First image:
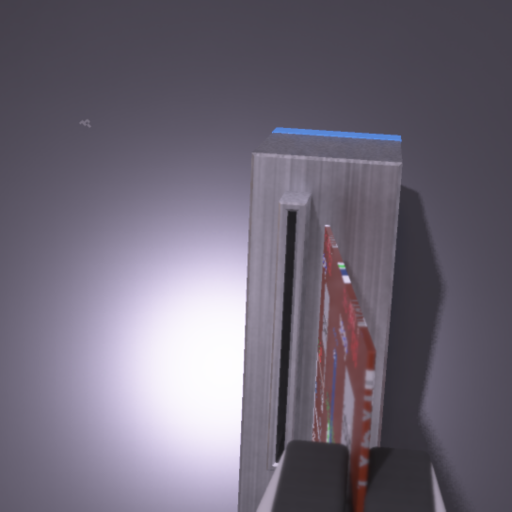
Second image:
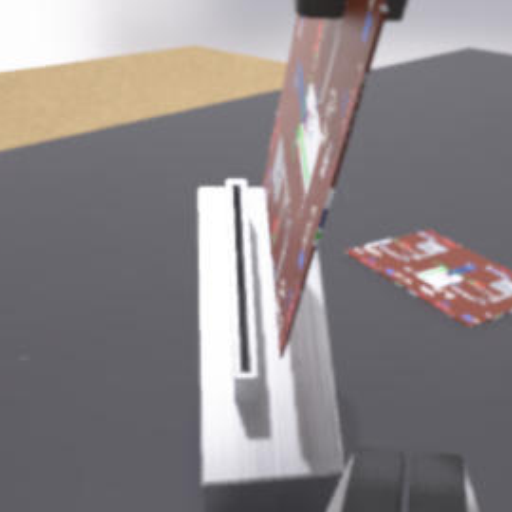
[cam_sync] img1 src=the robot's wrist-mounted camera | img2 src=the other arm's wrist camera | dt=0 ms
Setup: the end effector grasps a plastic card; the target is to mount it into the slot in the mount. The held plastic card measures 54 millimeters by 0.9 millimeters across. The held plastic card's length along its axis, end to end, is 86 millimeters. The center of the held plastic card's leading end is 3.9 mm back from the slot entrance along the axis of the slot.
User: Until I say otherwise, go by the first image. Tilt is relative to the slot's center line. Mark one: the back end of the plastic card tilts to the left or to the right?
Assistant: right

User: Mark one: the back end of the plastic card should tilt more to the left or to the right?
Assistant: left

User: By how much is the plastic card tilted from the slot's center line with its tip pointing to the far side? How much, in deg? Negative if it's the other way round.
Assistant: +5
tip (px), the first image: (319, 357)
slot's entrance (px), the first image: (285, 342)
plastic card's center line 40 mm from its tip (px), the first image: (330, 431)
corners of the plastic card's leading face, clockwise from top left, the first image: (324, 231), (329, 232), (314, 477), (309, 476)
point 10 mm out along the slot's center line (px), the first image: (279, 359)
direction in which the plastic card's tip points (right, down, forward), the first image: [-0.05, -0.17, 0.98]
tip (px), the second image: (272, 264)
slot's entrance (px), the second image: (240, 270)
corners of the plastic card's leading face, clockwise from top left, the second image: (263, 187), (267, 187), (282, 354), (278, 354)
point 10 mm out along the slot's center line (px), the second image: (240, 245)
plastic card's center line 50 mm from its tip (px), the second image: (312, 97)
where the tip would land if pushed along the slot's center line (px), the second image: (271, 273)
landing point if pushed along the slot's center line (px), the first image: (320, 350)
